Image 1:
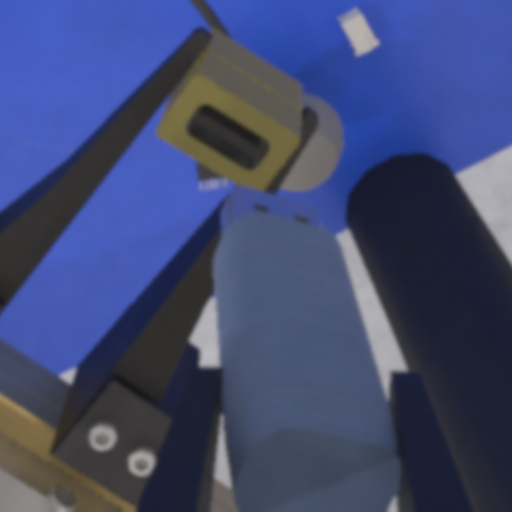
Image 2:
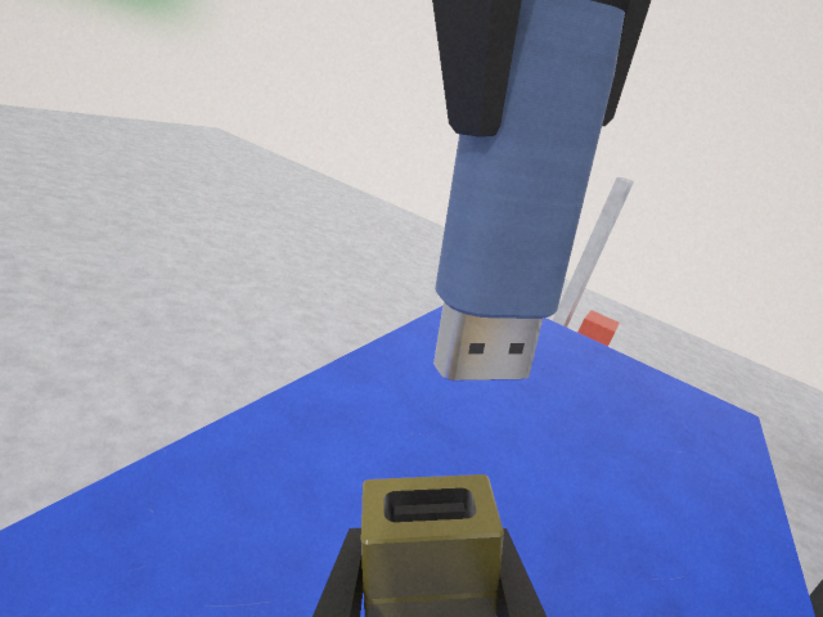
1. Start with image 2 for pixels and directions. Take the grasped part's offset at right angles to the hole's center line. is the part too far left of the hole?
no
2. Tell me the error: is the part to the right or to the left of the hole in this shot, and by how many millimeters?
To the right, 6.6 millimeters
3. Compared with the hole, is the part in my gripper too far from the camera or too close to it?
It's too far from the camera.
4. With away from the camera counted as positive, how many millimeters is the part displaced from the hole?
4.0 mm
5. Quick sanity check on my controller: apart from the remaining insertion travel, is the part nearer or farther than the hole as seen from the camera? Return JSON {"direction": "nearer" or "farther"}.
{"direction": "farther"}
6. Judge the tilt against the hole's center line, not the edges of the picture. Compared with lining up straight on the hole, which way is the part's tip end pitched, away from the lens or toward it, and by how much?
Toward the lens, 4.1°
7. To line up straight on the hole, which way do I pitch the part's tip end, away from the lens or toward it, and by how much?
Away from the lens, 4.1°
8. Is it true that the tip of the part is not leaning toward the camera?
No
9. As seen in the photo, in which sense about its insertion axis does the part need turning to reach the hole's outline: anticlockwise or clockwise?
clockwise
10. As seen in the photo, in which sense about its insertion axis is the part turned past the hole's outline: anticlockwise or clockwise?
anticlockwise
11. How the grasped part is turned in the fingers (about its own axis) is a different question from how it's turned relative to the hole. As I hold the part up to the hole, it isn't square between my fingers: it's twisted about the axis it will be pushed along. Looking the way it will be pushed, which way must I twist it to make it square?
Counterclockwise
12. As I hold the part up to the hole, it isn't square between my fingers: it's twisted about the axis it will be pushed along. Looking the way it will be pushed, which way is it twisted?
Clockwise
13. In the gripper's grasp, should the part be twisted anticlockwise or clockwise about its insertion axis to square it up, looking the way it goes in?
Anticlockwise
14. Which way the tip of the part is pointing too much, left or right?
It points too much to the left.
